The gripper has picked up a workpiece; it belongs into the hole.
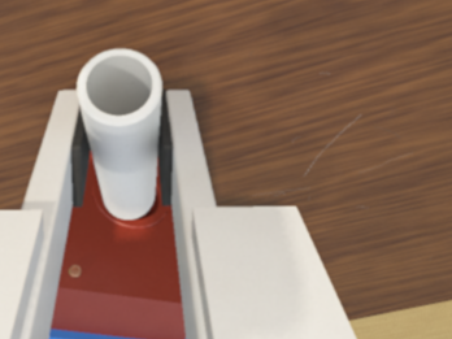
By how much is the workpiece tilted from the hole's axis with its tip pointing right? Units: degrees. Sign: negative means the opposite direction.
6.6
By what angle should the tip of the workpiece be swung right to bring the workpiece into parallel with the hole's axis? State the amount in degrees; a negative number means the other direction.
-6.6
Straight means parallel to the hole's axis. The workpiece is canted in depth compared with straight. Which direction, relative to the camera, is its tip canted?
Away from the camera
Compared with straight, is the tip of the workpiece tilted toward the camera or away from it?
The tip is tilted 28.4° away from the camera.
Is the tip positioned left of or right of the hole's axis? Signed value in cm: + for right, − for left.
-0.10
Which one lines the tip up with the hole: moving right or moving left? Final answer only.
Right
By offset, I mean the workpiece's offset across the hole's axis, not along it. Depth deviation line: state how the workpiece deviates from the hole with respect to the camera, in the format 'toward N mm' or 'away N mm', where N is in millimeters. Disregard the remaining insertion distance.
toward 18.3 mm
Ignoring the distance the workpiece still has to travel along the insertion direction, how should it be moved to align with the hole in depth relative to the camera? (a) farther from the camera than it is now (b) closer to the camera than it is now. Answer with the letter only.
a
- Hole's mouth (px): [131, 192]
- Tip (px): [128, 192]
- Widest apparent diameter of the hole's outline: 58 px
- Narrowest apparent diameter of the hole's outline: 45 px
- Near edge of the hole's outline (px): [123, 215]
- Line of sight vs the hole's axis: 41.7 degrees
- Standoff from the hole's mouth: 2.02 cm
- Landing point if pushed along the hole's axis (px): [113, 231]
